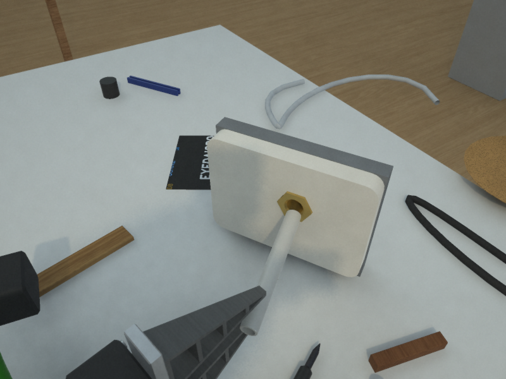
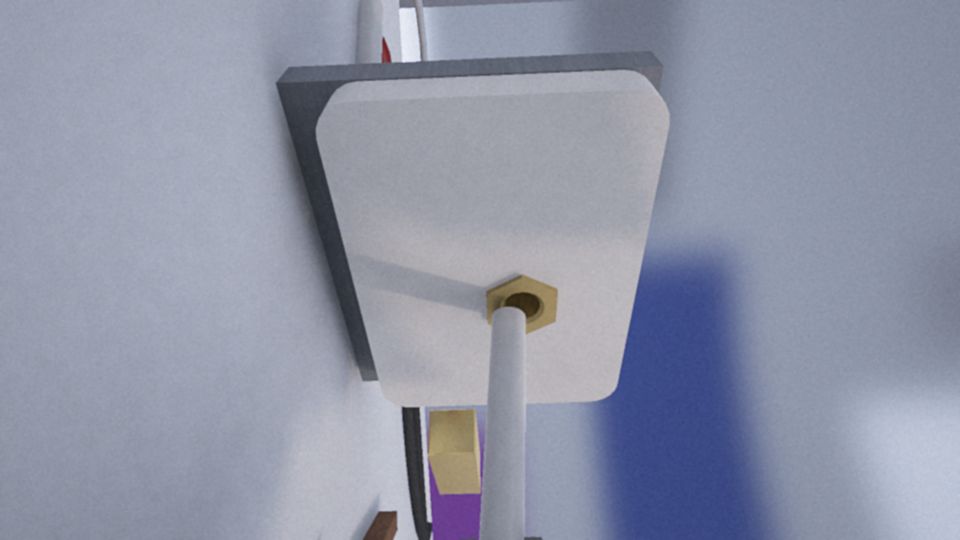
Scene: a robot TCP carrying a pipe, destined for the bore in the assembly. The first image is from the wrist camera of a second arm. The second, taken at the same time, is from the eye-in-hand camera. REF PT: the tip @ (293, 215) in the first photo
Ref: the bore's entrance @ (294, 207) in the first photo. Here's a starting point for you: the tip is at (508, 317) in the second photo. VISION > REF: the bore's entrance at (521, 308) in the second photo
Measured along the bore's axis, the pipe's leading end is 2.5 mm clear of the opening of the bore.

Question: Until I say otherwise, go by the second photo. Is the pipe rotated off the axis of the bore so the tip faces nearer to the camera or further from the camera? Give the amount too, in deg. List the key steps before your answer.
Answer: Tip at (508, 317)
50 mm back along its center line: (503, 479)
If it were straight, that would be at (519, 467)
The difference has a component of 13.5 px further from the camera
At about 2.18 px/mm, that's 13.5 / 2.18 = 6.2 mm
Its back end leans asin(6.2 / 50) = 7° that way, so its tip points nearer to the camera
So: Nearer, 7°
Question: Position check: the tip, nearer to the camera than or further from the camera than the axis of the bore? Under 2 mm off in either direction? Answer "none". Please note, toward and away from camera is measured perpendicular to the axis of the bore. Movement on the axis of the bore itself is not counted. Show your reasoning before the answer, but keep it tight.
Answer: The second photo: tip at (508, 317), bore at (521, 308)
The first photo: tip at (293, 215), bore at (294, 207)
Let g be the gap along the axis, d the offset away from the second photo's camera, and s the offset to the right in the second photo
s ≈ -4.3 mm
In the second photo it looks 2.3 mm out along the axis: 0.69 g + 0.72 d + 0.01 s = 2.3
In the first photo it looks 4.3 mm out along the axis: 0.74 g - 0.26 d - 0.62 s = 4.3
Solving: g = 2.5 mm, d = 0.9 mm
So: none
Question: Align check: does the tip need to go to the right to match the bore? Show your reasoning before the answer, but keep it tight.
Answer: Tip at (508, 317), bore at (521, 308)
Gap along the axis ≈ 2.5 mm
Pushed straight in, it lands at (508, 311)
Its miss has a component of 13.8 px to the left
Scale that way ≈ 3.21 px/mm
Offset = 13.8 / 3.21 = 4.3 mm
So: Yes
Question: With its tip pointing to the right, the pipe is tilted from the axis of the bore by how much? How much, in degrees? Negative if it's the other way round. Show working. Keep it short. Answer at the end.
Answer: Tip at (508, 317)
50 mm back along its center line: (503, 479)
If it were straight, that would be at (519, 467)
The difference has a component of 17.0 px to the left
At about 4.17 px/mm, that's 17.0 / 4.17 = 4.1 mm
Its back end leans asin(4.1 / 50) = 5° that way, so its tip points to the right
So: 5
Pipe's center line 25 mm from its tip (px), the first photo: (282, 243)
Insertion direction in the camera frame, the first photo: [0.46, -0.59, 0.66]
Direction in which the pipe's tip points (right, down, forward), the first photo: [0.34, -0.68, 0.65]
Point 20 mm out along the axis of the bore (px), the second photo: (526, 357)
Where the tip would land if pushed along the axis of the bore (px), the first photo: (295, 212)
